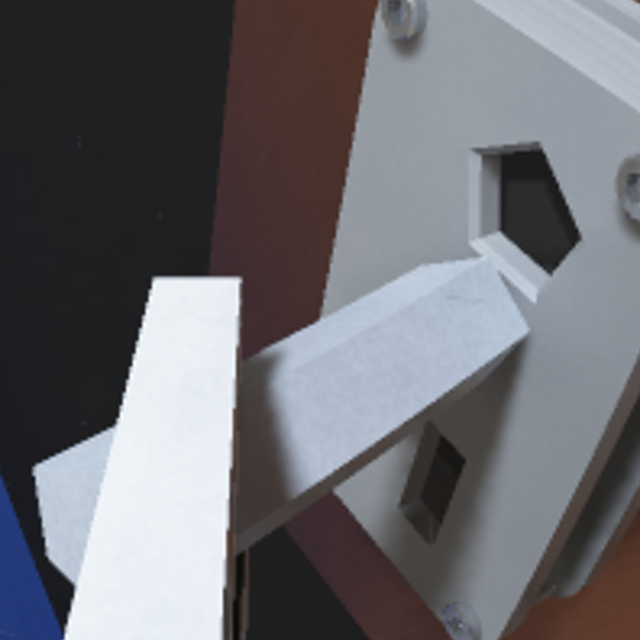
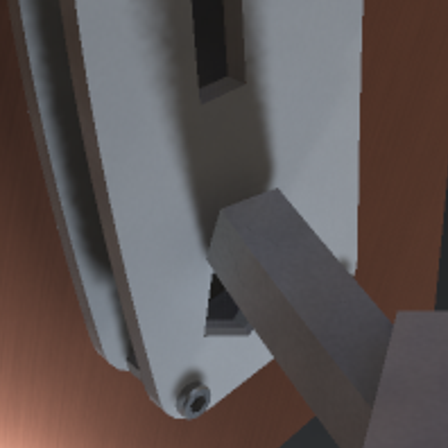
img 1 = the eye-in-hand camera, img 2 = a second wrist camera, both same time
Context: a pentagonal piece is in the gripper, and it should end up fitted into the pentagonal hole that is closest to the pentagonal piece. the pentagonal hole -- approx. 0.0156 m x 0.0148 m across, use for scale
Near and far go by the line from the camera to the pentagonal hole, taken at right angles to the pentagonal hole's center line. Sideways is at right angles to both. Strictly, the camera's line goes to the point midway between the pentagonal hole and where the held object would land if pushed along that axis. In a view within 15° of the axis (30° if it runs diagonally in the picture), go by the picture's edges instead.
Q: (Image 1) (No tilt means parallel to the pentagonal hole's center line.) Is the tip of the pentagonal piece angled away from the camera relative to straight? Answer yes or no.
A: yes

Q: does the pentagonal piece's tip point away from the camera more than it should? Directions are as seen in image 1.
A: yes

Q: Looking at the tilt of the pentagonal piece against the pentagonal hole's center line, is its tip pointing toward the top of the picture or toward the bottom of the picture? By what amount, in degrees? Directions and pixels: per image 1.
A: up, 6.1°

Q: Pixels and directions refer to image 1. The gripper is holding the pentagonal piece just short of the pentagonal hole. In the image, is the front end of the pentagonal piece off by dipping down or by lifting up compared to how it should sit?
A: up

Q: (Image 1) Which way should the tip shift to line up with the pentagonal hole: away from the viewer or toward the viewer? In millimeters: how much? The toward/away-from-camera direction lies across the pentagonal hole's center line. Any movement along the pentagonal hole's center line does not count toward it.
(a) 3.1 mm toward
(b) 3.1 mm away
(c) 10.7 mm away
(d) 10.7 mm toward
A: d
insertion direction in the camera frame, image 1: [0.86, -0.23, 0.45]

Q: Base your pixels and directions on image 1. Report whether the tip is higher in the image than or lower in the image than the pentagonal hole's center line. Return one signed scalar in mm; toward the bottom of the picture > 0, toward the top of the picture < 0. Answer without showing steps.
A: 7.9

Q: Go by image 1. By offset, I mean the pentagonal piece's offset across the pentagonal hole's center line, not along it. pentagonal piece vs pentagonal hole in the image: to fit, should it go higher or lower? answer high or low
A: high
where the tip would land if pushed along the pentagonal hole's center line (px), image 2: x=239, y=223
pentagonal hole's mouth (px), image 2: x=243, y=293
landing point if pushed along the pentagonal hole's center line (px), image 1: x=484, y=308
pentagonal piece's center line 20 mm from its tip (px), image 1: x=360, y=384
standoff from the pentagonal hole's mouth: 2.4 mm
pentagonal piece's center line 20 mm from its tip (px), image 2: x=323, y=325
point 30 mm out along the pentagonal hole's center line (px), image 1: x=272, y=301
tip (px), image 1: x=468, y=315
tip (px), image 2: x=250, y=230
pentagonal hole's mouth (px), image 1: x=517, y=216
